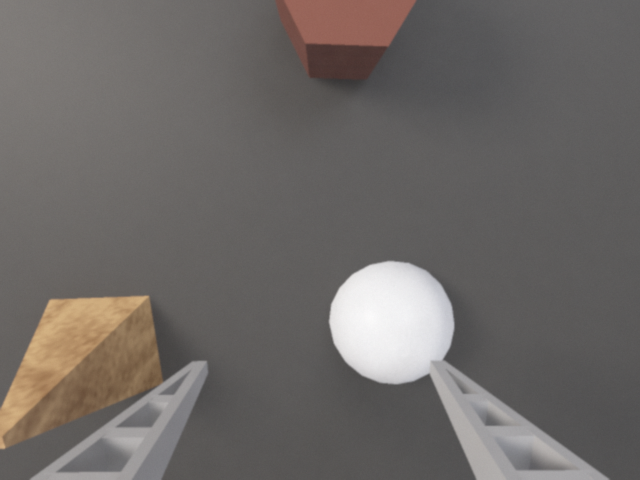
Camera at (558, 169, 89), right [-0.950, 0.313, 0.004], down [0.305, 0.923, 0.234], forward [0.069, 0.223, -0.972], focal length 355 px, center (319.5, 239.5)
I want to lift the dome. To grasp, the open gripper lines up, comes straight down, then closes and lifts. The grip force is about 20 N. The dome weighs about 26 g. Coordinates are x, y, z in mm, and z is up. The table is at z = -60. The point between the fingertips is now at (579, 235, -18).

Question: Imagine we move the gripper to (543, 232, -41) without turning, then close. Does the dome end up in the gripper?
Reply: No.
